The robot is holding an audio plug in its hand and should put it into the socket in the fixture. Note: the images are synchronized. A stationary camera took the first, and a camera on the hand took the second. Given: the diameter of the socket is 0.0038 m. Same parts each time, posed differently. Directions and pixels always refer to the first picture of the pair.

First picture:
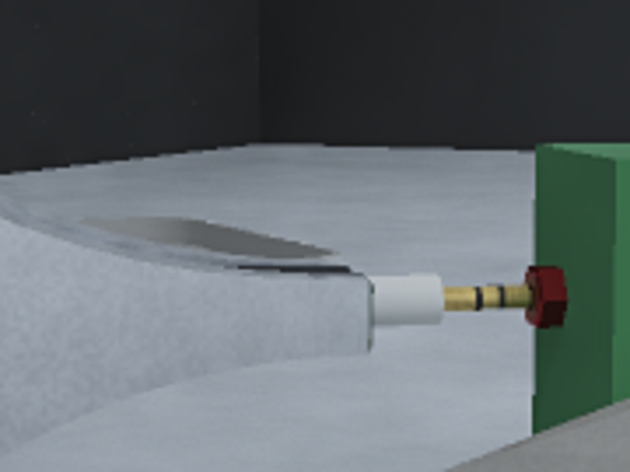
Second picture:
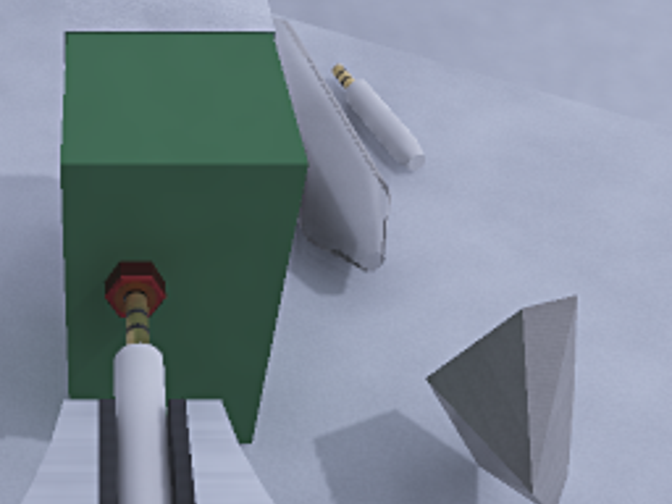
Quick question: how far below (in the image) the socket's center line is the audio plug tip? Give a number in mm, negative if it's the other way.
0

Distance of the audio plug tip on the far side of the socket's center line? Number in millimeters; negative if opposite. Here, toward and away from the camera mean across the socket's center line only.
0

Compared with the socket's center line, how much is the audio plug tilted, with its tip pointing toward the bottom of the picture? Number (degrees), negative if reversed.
0

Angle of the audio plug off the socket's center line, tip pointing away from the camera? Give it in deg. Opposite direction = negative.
0

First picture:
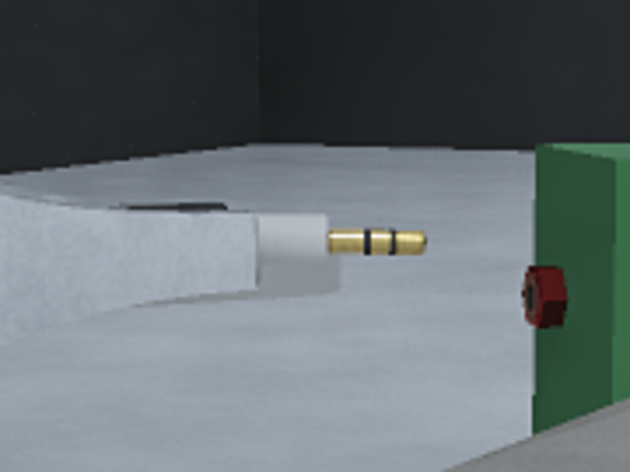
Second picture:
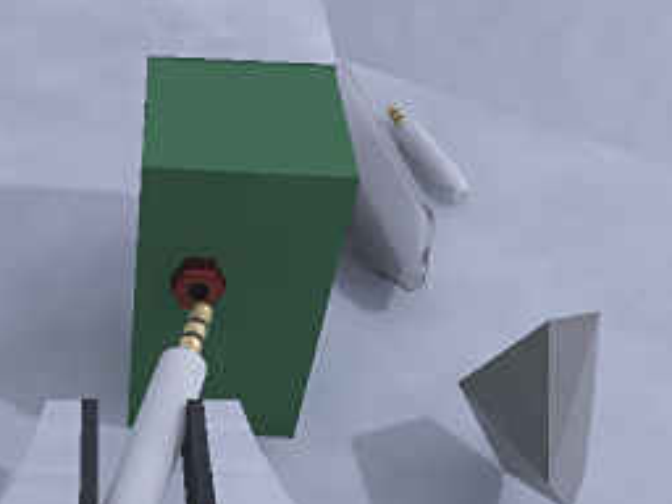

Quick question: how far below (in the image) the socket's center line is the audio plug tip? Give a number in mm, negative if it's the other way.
-8

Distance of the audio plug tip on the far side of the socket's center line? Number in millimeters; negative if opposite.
-1

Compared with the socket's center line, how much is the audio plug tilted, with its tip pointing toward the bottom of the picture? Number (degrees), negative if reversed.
+2

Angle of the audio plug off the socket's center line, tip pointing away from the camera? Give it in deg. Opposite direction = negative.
-12
